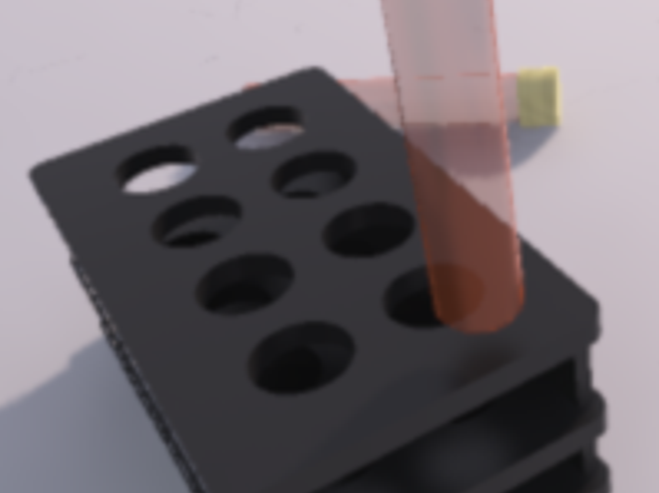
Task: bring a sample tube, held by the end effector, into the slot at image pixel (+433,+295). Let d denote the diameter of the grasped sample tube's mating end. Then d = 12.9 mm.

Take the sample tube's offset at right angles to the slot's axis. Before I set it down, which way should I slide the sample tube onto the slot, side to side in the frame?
Left
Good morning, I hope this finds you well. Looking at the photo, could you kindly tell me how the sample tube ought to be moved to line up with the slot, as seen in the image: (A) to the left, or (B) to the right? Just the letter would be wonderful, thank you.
A
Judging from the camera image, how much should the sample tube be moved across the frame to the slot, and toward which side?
6.7 mm toward the left
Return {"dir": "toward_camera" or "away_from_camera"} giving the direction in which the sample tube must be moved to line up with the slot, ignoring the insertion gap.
{"dir": "away_from_camera"}
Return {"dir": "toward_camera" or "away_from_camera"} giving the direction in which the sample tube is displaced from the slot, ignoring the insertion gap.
{"dir": "toward_camera"}
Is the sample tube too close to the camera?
Yes.
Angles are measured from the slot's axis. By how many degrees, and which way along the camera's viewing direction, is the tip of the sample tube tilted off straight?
2° away from the camera
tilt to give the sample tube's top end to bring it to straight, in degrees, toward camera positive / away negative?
-2°
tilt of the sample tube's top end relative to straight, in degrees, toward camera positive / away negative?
+2°
